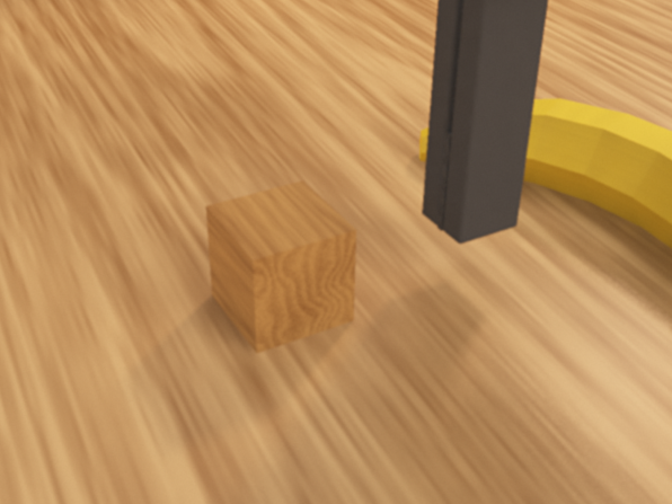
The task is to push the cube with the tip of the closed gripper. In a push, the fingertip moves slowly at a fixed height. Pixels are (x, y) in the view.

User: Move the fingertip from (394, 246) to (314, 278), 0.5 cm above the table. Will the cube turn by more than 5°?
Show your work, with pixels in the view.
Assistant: In the view, it goes mostly left.
The center of mass is at (280, 264). Projected to the push's height, it's at (281, 292).
The push's line passes through the center of mass.
Pushing left, through the center of mass, slides it with almost no turn.
Answer: No
